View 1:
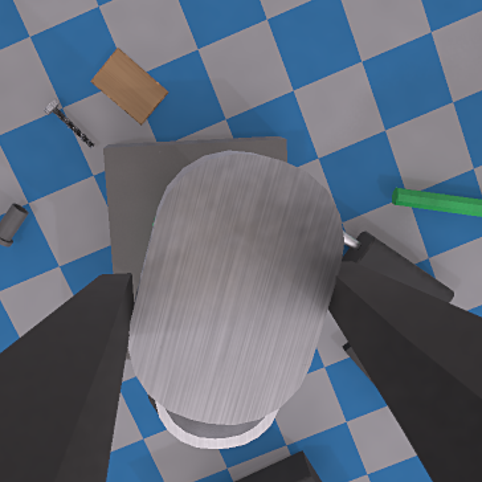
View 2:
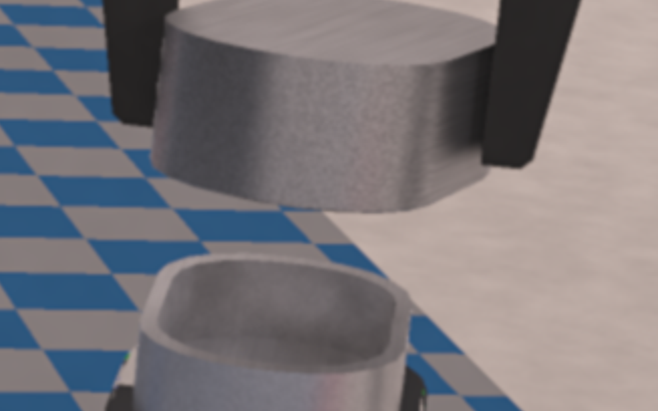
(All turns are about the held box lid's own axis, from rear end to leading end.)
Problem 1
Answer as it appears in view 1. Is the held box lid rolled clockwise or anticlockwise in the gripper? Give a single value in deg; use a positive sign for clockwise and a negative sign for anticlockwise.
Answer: 17
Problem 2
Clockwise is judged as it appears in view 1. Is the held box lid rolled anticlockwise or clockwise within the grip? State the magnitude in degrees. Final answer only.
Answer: 17° clockwise
